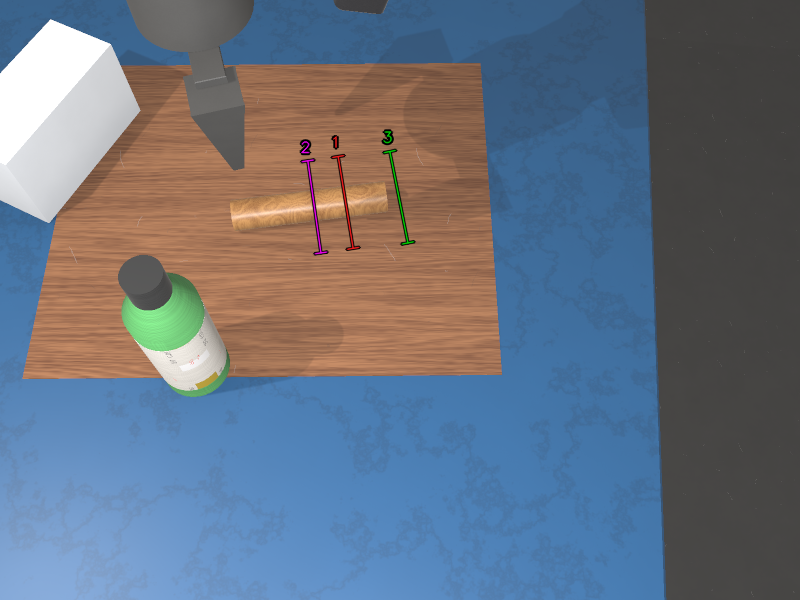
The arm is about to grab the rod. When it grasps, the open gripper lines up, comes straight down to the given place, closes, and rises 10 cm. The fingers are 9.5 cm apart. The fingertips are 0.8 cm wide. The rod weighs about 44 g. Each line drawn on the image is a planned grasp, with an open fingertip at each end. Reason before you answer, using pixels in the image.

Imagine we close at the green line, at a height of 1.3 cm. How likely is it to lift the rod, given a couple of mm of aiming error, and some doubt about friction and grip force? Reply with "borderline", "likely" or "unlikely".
Open fingertips: [389, 151] and [407, 242]
Way in: clear.
Between the pads: nothing. They close 0.7 cm to the side of it.
Answer: unlikely
